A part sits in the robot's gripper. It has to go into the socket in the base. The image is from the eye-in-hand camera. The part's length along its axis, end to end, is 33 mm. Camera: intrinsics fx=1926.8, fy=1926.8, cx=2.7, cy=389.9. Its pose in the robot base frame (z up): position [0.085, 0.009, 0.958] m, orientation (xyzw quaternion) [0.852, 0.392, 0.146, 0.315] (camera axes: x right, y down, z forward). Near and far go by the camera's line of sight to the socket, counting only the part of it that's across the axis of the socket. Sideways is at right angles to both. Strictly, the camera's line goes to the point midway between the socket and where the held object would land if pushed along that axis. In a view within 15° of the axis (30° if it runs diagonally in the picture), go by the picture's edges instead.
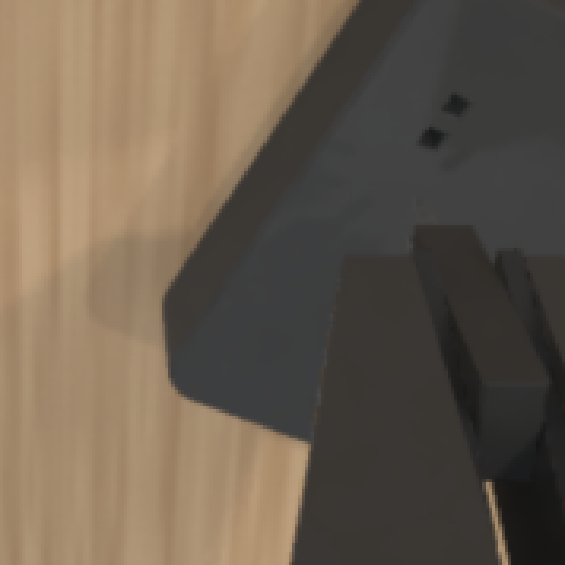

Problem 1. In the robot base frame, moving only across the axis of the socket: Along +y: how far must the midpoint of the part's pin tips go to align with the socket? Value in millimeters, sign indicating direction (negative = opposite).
5

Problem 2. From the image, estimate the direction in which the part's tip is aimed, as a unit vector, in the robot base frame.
[0.13, -0.12, -0.98]

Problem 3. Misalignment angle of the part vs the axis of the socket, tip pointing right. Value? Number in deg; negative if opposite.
-4

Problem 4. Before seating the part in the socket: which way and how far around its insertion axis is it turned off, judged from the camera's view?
counterclockwise 25°

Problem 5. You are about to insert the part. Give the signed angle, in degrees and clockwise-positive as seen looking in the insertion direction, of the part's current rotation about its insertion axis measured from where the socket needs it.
-25°

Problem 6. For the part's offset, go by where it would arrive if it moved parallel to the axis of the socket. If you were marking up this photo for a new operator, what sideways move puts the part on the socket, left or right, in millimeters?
Right, 4 mm

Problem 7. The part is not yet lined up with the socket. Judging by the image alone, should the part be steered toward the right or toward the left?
Toward the right

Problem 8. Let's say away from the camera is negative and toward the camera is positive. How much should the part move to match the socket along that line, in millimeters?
+4 mm

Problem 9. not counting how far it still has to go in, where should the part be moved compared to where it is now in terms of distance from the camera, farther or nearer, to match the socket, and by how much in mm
nearer, 4 mm

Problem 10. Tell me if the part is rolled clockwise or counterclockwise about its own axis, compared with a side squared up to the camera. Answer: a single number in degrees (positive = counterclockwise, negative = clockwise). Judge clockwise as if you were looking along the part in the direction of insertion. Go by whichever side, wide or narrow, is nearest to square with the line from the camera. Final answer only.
-27

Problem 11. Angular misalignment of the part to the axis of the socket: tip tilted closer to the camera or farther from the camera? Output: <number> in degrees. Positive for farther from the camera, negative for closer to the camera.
9

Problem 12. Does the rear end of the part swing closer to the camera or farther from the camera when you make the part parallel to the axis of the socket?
Farther

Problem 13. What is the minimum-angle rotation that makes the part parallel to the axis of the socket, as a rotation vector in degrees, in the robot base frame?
[7, 8, 0]
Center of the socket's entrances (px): (443, 123)
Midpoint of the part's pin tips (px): (416, 223)
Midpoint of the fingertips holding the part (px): (450, 310)
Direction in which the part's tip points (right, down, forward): [0.00, -0.51, 0.86]
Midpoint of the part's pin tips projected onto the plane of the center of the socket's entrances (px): (403, 176)
